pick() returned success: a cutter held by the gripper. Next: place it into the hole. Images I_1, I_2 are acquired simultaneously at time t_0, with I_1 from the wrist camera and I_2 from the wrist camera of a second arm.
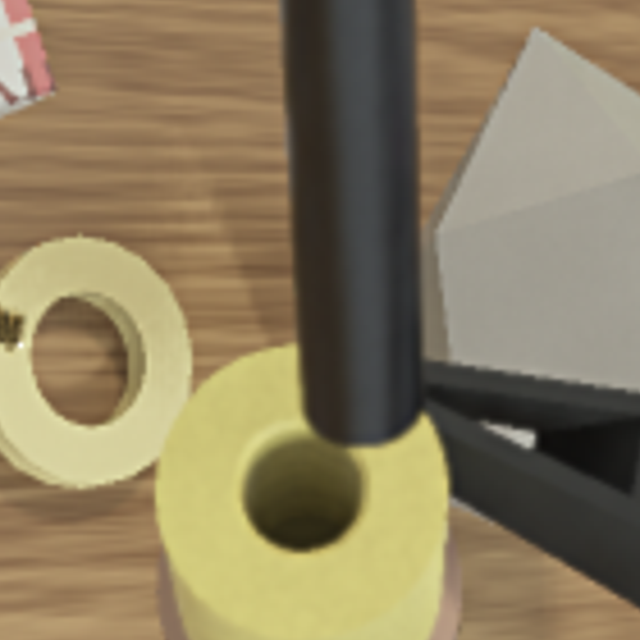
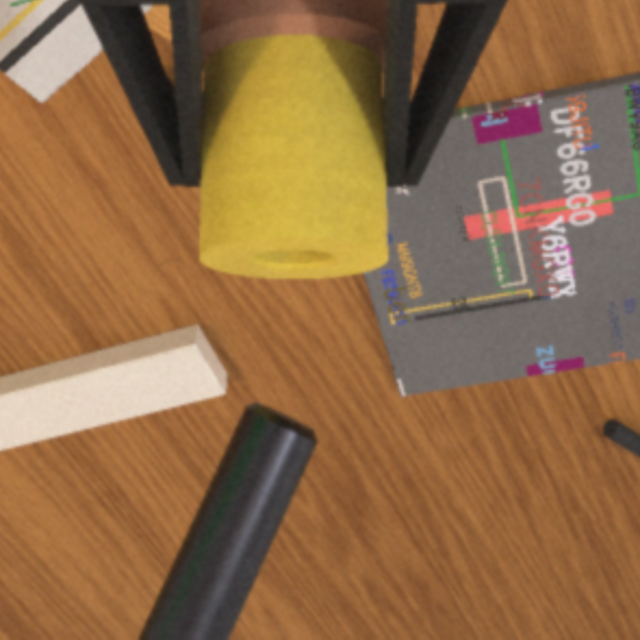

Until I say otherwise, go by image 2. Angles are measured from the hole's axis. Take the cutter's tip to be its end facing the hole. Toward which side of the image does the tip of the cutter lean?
Right
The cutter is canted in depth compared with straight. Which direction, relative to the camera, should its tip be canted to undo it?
Away from the camera
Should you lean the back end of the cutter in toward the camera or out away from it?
toward
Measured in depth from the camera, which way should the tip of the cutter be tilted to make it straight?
Away from the camera
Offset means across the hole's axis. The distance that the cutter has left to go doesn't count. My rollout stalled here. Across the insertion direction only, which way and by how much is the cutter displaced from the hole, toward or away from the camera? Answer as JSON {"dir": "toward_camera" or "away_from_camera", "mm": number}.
{"dir": "toward_camera", "mm": 3.9}
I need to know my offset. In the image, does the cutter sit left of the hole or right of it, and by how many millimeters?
Left of it, 0.8 mm
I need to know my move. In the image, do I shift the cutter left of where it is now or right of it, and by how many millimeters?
Right of it, 0.8 mm
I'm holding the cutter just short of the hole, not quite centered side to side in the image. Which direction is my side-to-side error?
Leftward.
